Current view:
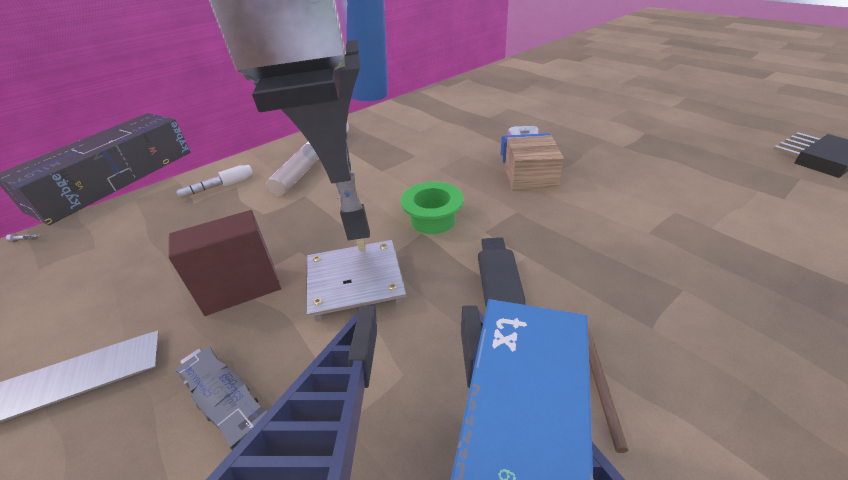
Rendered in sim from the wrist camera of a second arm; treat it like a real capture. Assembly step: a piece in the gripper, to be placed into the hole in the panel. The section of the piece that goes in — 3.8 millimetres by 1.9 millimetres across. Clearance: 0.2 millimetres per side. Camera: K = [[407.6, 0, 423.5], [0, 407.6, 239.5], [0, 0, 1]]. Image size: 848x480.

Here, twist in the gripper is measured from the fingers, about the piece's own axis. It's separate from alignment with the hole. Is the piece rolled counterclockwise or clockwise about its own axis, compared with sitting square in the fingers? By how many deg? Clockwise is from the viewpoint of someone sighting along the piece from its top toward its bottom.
Unclear from this view: probably between 35 degrees clockwise and 9 degrees counterclockwise. A closer look or another angle would help.
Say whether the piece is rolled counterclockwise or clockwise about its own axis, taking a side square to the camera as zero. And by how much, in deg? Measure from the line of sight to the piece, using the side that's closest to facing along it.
Can't tell exactly from this view: somewhere between 15 degrees clockwise and 29 degrees counterclockwise. I'd look again from closer, or from another side.
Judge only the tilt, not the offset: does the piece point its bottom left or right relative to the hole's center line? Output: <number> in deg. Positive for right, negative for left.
2
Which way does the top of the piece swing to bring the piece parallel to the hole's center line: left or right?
right
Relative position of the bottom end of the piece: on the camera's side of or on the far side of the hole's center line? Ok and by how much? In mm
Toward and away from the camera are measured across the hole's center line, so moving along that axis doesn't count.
19.7 mm to the far side
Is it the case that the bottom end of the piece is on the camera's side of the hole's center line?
no
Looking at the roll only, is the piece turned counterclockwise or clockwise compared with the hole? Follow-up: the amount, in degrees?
Unclear from this view: probably between 41 degrees clockwise and 2 degrees counterclockwise. A closer look or another angle would help.
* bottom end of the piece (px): (362, 250)
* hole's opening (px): (347, 281)
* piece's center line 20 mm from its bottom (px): (355, 221)
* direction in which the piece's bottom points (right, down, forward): [0.10, 0.76, 0.64]
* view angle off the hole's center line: 47 degrees
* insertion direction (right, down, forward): [0.06, 0.77, 0.63]
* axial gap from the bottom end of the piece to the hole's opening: 0.8 mm
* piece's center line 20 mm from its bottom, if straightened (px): (356, 220)
